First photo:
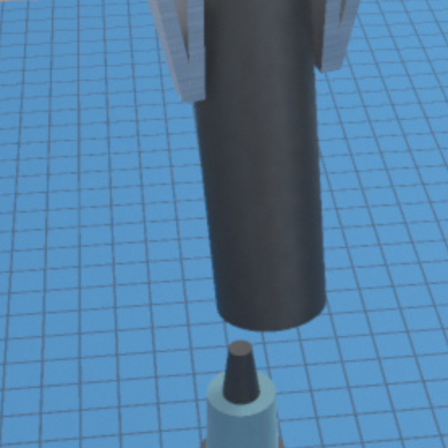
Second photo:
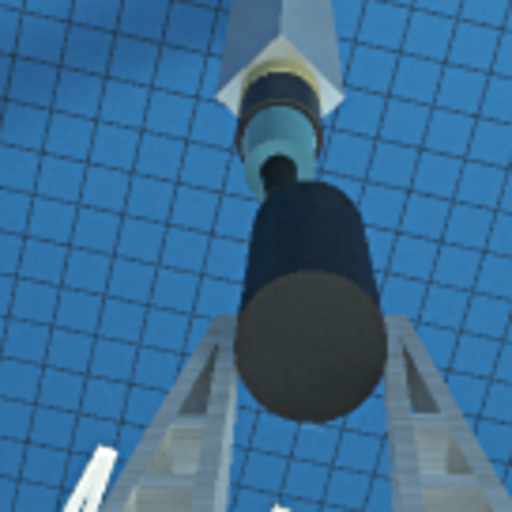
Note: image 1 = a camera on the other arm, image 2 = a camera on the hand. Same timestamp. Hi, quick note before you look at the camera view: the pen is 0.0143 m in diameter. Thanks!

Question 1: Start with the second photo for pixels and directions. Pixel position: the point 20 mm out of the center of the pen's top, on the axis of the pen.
[277, 245]
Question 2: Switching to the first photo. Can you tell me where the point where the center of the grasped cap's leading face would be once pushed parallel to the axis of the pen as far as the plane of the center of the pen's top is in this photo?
[271, 350]
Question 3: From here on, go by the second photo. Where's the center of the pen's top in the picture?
[278, 195]
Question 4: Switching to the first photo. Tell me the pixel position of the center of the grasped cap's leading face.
[271, 303]
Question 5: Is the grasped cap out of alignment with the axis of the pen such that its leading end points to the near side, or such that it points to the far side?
Near side
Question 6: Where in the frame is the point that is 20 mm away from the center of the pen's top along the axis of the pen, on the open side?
[238, 259]
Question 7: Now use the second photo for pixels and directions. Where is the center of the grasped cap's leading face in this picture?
[308, 235]
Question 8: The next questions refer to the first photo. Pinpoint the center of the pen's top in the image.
[240, 347]
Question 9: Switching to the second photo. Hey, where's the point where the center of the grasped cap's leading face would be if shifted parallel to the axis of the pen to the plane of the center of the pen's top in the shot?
[307, 209]
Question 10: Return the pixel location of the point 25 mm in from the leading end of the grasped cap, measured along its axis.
[309, 277]
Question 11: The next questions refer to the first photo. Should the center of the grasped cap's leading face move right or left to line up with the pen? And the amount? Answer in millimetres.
Left, 6 mm
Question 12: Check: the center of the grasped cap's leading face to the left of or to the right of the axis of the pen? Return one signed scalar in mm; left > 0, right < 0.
-6
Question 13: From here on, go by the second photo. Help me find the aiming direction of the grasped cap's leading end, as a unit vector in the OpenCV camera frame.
[0.00, -0.05, 1.00]
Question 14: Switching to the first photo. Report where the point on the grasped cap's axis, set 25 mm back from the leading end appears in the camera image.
[260, 170]
